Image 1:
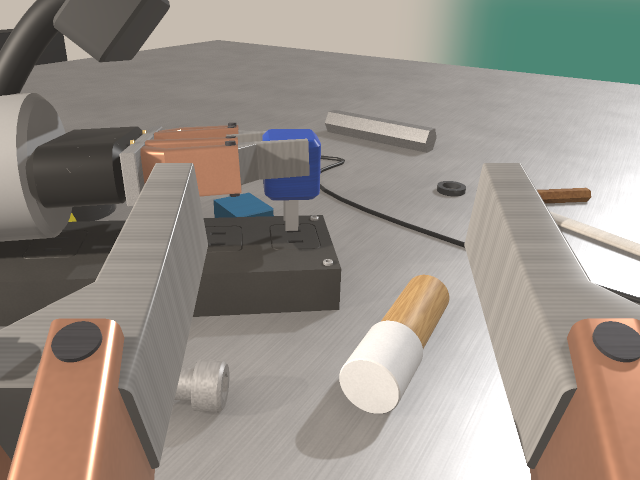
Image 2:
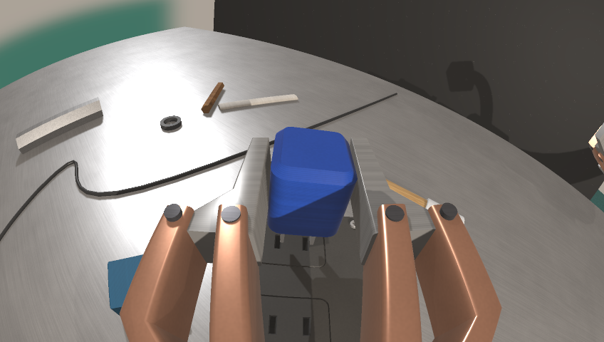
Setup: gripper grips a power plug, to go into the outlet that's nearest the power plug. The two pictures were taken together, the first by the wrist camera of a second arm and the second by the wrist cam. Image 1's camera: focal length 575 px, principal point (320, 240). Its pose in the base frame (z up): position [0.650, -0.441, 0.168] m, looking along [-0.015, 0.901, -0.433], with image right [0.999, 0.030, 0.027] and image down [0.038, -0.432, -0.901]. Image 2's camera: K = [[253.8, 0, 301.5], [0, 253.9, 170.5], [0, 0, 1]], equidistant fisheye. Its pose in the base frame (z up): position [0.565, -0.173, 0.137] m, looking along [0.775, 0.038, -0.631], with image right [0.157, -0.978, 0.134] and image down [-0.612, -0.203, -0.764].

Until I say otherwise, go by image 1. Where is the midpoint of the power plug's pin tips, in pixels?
(290, 225)
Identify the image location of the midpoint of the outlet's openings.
(294, 236)
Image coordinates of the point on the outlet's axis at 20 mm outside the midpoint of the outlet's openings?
(294, 200)
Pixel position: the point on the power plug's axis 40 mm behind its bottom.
(291, 149)
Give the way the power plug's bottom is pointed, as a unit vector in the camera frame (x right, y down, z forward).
[-0.03, 0.90, 0.43]
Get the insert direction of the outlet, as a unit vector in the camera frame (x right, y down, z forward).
[-0.03, 0.90, 0.43]
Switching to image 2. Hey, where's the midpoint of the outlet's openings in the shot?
(291, 242)
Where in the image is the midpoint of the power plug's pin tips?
(296, 238)
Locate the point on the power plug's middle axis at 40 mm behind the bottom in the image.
(311, 166)
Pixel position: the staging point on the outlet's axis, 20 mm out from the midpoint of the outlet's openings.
(297, 214)
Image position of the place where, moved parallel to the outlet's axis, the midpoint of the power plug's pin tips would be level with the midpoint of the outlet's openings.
(294, 246)
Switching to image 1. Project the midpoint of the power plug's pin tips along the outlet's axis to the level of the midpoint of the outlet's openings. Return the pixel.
(290, 237)
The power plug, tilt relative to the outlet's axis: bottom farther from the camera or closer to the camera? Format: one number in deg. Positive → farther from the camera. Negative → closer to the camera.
0
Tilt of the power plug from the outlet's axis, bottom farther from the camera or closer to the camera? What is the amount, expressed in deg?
0°
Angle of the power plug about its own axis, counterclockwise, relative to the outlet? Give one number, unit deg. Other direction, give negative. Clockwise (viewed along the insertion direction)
0
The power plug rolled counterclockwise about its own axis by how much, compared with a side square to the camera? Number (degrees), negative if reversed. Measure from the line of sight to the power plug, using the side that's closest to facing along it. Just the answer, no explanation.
+5
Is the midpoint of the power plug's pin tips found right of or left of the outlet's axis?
left
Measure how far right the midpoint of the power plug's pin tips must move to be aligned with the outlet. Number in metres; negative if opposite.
+0.0019
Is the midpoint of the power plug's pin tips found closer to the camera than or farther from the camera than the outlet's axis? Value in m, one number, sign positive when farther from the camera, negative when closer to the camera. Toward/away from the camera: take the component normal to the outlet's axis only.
-0.0016
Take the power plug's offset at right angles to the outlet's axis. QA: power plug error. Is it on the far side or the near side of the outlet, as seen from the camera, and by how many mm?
Near side, 1.6 mm
